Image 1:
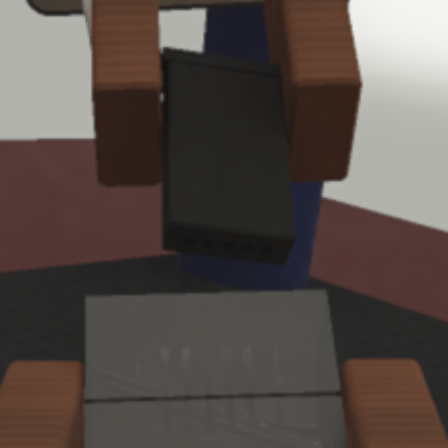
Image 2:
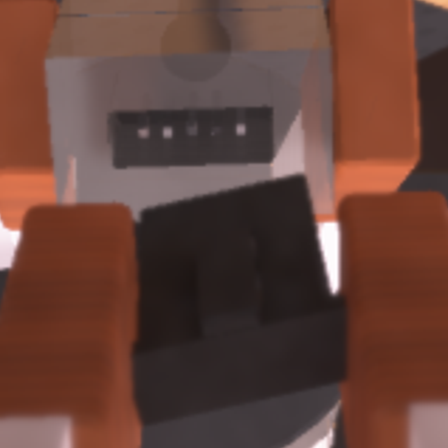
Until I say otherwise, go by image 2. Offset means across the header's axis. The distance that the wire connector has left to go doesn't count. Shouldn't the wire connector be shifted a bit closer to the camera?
Yes

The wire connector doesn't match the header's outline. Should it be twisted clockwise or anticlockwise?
clockwise

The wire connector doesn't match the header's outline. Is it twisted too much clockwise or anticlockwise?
anticlockwise

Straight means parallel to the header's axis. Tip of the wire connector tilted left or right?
Left

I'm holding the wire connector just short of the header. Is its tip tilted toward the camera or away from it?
Away from the camera.

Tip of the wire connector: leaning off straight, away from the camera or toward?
Away

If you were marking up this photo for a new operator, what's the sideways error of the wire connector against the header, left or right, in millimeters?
Right, 3 mm

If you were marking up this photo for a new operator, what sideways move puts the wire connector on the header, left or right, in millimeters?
Left, 3 mm

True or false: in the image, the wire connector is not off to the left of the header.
True

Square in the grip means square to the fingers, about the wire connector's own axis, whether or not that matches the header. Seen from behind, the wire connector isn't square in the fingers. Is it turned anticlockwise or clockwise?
anticlockwise

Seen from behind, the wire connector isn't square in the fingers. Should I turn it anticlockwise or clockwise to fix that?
clockwise

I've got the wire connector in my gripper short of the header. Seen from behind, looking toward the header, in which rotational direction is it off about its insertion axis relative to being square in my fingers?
Counter-clockwise
